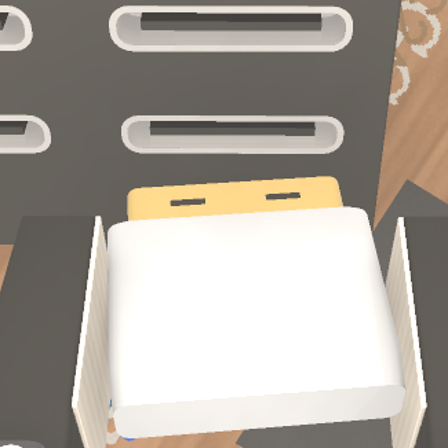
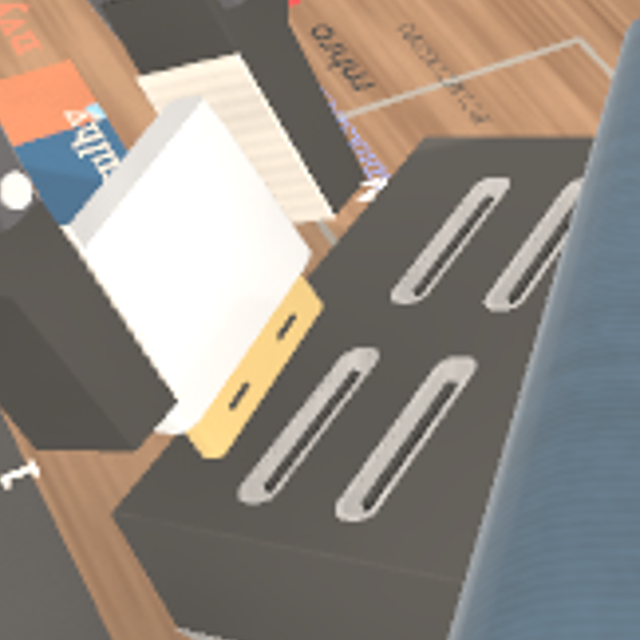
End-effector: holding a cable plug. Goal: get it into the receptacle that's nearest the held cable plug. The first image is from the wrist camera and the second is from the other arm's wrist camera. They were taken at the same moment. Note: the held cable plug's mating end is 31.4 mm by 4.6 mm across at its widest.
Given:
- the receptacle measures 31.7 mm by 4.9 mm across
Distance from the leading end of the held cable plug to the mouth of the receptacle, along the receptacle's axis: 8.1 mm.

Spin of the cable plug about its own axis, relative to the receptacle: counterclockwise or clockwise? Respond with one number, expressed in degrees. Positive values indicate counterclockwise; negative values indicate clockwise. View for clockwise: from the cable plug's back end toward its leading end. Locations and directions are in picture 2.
0.0
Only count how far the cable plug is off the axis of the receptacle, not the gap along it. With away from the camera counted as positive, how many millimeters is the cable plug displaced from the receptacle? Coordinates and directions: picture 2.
3 mm
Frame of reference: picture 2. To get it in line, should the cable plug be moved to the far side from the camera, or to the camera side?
To the camera side, 3 mm.
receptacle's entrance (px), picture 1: (232, 134)
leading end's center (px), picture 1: (233, 192)
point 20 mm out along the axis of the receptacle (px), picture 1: (230, 220)
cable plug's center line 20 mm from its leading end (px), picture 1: (246, 294)
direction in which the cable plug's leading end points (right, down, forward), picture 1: [-0.10, -0.78, 0.62]
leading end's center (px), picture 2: (265, 378)
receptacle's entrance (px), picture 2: (310, 422)
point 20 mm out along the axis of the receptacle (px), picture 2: (258, 317)
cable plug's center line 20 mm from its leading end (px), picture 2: (193, 281)
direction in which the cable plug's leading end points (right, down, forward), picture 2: [0.50, 0.74, 0.46]
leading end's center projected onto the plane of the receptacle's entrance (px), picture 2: (285, 419)
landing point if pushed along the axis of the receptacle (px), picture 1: (234, 159)
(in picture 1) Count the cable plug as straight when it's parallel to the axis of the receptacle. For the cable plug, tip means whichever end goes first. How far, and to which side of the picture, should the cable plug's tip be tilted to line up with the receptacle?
5.8° to the right
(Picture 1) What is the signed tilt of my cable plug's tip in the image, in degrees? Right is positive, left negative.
-5.8°
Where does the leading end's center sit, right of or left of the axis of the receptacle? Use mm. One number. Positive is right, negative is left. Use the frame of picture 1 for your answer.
0
